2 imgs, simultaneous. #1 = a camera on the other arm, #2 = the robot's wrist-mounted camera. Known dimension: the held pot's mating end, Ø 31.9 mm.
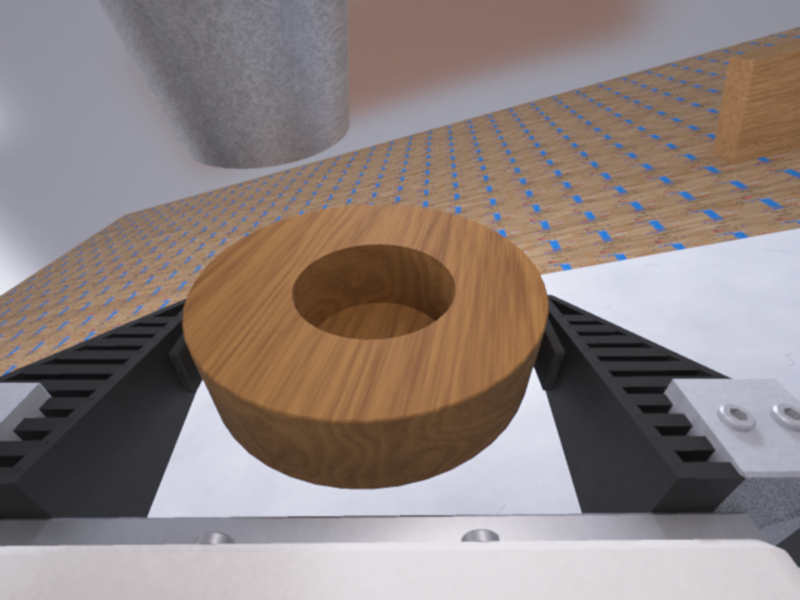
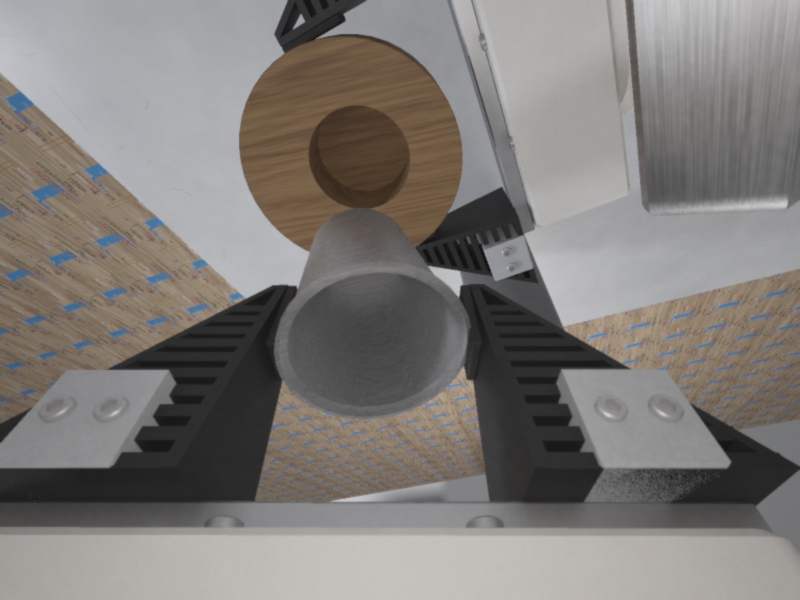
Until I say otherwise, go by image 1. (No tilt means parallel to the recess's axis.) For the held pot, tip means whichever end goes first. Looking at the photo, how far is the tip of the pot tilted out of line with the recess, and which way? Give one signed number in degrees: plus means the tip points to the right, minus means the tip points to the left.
3°
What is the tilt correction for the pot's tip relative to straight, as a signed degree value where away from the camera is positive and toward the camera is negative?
-9°
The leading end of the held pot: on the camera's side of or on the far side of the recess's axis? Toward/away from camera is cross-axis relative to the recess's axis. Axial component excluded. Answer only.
Far side
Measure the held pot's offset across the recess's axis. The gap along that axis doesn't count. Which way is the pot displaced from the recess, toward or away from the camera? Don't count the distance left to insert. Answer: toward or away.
away
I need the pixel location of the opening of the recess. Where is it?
(374, 284)
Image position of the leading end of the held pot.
(267, 128)
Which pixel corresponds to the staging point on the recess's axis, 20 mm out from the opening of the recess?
(370, 201)
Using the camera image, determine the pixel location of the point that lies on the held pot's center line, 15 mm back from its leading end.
(243, 37)
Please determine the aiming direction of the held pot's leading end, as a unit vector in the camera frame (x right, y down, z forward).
[0.02, 0.69, 0.73]
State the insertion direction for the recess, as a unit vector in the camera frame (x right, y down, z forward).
[0.00, 0.79, 0.61]
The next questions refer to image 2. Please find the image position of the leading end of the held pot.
(360, 254)
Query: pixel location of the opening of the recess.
(359, 161)
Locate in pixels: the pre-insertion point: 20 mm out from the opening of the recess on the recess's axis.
(354, 179)
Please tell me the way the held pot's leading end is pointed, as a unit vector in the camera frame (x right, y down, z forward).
[-0.16, -0.54, 0.83]
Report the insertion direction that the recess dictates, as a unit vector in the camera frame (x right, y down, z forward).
[0.00, -0.59, 0.81]
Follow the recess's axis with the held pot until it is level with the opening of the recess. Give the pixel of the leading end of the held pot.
(366, 214)
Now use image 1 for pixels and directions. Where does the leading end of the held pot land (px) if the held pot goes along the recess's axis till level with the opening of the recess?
(295, 267)
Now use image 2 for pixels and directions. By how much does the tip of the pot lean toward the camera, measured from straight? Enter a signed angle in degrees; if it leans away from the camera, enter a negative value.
-5°
